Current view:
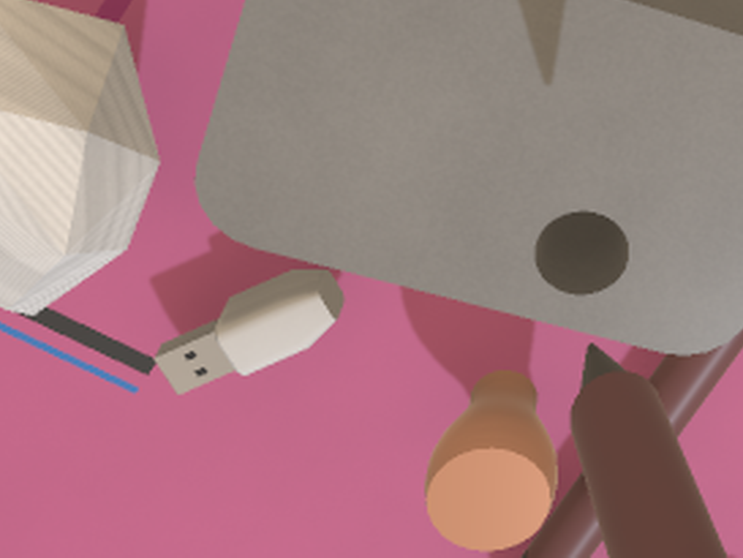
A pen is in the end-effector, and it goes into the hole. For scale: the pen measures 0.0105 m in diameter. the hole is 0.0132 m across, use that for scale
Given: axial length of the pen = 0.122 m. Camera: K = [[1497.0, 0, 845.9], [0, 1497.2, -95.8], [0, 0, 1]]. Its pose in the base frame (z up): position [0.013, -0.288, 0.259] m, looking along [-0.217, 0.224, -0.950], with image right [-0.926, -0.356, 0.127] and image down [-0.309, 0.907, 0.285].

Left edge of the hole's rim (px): (534, 251)
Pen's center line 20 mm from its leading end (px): (619, 424)
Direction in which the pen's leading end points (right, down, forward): [-0.32, -0.16, 0.94]

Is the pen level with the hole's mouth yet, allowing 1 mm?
No
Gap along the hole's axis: 25.5 mm
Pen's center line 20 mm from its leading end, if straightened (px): (585, 447)
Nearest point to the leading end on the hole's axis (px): (573, 356)
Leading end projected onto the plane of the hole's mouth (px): (597, 245)

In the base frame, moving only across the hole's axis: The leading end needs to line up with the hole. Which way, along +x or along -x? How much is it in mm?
1.7 mm +x

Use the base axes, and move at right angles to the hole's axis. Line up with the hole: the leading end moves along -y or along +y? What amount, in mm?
1.8 mm +y

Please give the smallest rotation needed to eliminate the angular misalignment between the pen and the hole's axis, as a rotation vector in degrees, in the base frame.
[-10, 8, 0]

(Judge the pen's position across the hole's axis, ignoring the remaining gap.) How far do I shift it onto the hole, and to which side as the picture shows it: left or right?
2.1 mm to the left

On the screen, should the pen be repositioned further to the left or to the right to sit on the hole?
It should be repositioned further to the left.

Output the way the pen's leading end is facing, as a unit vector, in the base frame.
[0.14, 0.18, -0.97]

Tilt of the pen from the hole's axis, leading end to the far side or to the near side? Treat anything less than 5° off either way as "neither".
Far side

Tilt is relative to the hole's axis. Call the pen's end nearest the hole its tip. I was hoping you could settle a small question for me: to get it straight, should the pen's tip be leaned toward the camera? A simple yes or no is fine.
Yes
